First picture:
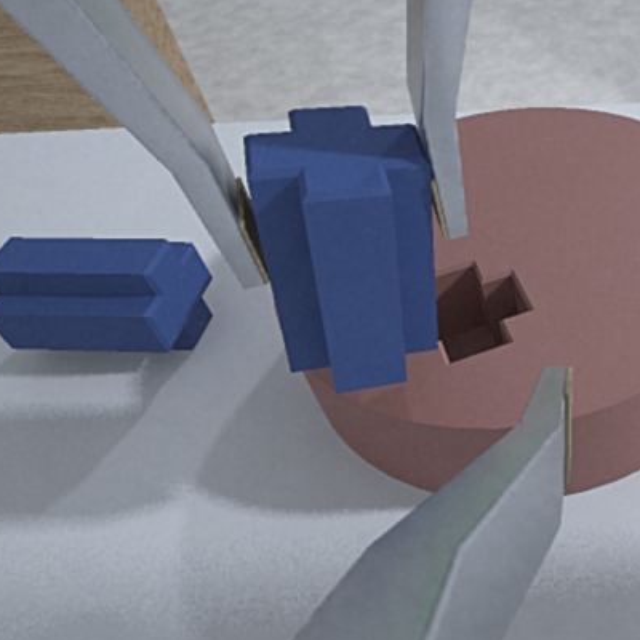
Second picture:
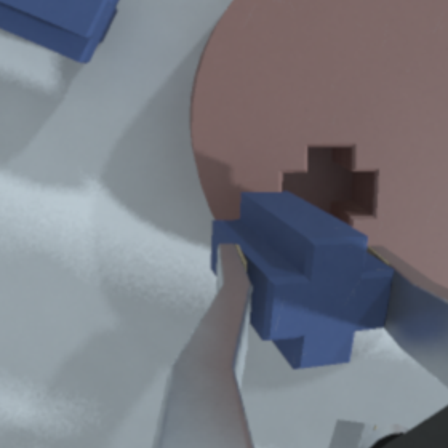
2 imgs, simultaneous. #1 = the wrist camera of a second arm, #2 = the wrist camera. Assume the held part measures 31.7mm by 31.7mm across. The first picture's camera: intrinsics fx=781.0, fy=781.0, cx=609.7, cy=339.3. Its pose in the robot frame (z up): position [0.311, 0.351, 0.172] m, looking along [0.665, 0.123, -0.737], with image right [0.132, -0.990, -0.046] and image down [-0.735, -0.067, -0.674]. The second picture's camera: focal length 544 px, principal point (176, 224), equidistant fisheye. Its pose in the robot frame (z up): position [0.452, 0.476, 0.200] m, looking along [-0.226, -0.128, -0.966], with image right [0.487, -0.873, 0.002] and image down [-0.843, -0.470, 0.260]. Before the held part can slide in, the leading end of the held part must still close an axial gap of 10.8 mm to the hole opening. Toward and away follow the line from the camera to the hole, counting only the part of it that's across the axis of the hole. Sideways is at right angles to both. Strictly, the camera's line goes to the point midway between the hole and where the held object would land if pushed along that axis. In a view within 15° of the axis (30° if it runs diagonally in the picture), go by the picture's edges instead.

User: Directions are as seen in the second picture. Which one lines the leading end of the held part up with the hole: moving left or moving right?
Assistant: right
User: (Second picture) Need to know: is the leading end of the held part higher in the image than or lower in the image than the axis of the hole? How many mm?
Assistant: 12.4 mm lower
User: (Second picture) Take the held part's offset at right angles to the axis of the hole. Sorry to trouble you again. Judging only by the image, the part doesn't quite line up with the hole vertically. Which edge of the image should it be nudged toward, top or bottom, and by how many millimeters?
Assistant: Top, 12.4 mm
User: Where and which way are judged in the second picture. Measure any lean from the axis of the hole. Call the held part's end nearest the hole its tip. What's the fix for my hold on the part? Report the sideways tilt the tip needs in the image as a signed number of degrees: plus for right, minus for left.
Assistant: 10°
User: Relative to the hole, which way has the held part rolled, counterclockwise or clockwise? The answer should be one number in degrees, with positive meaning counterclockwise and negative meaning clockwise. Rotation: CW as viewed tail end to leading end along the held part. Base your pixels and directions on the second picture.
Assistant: -3
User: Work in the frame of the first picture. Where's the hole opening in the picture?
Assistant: (461, 309)
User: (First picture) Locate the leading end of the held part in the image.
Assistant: (362, 341)
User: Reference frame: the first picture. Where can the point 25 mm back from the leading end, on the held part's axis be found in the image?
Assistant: (351, 255)
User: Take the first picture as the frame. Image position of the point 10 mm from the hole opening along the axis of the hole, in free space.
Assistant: (453, 280)
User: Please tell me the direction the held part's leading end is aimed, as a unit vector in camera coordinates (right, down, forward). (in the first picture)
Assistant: [-0.12, 0.72, 0.69]
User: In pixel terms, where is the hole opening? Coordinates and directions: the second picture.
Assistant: (329, 195)
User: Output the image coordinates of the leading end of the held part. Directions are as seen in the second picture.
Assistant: (260, 241)
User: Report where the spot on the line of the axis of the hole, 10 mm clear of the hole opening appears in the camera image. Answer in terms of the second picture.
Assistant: (338, 202)
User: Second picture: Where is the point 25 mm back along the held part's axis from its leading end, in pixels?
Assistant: (290, 268)
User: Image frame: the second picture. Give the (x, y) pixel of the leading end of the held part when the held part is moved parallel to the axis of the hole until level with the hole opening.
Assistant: (255, 232)
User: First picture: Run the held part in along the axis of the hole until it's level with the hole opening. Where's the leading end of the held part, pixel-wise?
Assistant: (375, 372)
